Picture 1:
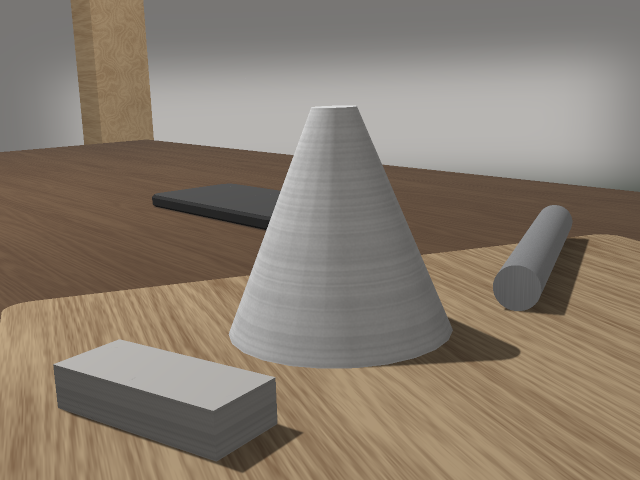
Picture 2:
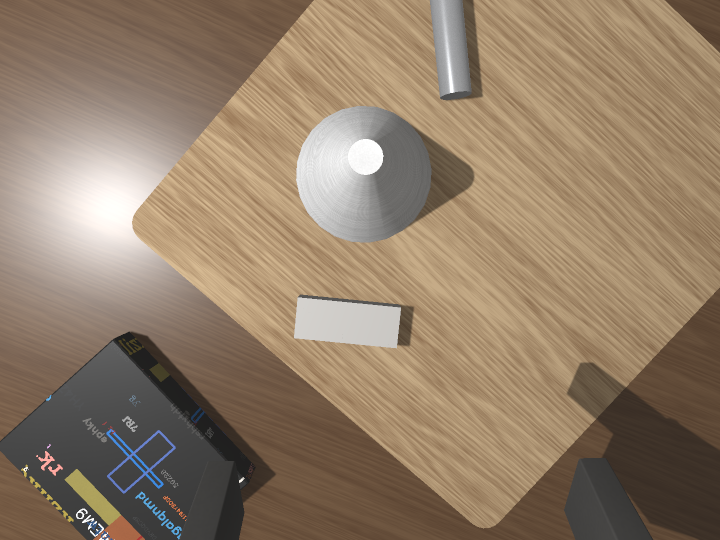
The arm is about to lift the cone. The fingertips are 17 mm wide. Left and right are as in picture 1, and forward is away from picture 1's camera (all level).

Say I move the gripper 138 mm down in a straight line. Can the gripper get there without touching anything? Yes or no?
Yes
